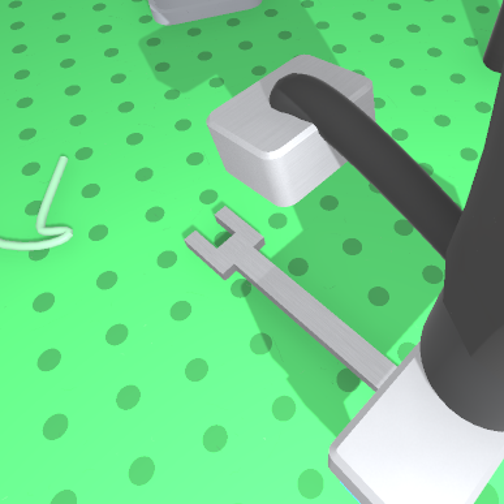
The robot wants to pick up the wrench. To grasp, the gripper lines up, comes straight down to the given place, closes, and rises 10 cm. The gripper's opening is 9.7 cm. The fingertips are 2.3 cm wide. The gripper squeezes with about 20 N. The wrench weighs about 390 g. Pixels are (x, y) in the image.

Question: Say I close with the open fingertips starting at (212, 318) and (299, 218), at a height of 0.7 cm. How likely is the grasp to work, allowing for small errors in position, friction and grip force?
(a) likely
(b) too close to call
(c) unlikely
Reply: b
